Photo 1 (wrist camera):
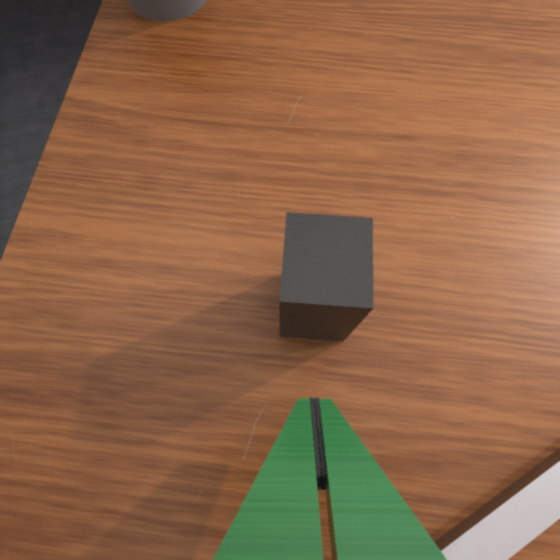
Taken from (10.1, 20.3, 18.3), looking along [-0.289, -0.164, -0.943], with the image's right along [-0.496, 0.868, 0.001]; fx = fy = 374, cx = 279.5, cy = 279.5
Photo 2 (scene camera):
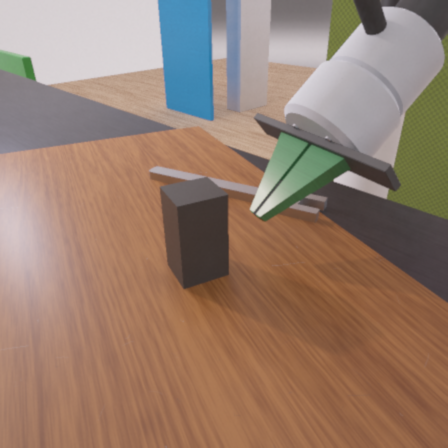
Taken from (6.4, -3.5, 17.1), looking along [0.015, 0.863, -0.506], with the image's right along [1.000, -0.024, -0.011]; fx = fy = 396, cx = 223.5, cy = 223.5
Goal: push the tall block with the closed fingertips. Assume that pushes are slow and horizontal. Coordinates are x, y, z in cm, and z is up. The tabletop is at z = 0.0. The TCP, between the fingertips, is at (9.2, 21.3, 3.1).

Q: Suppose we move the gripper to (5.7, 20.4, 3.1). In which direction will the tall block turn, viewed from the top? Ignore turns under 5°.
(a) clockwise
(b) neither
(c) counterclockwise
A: c

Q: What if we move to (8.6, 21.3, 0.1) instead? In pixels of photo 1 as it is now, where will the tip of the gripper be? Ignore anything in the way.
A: (314, 393)

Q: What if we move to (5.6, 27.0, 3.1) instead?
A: (486, 395)
